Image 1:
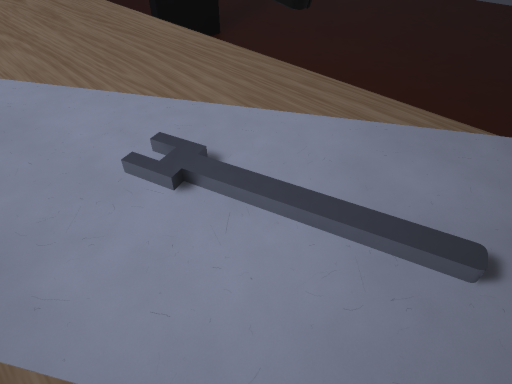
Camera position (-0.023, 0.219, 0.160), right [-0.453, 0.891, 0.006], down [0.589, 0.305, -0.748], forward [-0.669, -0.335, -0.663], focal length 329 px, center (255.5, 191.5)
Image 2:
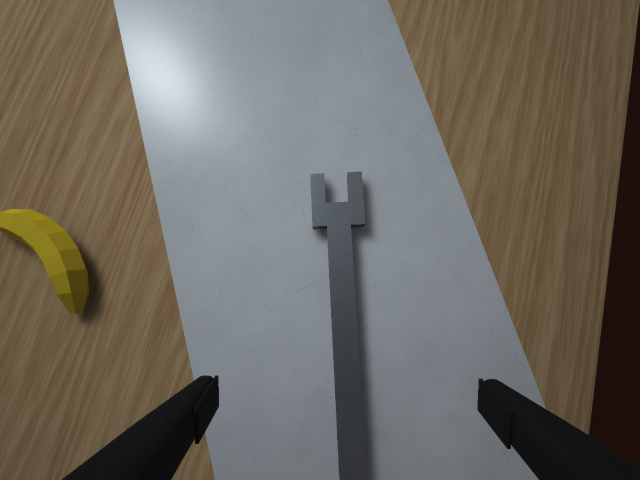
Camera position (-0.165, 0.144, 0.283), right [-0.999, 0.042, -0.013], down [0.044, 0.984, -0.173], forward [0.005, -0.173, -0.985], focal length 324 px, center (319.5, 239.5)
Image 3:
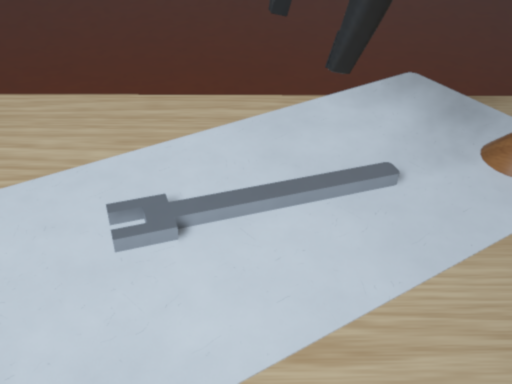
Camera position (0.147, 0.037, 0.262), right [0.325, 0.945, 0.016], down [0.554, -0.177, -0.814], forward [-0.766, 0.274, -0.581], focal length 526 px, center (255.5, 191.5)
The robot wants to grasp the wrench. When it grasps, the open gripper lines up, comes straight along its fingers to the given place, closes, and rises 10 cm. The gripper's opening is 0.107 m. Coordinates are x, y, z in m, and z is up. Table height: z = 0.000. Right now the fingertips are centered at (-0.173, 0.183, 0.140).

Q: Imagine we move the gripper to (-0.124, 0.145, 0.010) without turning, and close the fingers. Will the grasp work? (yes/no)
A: no
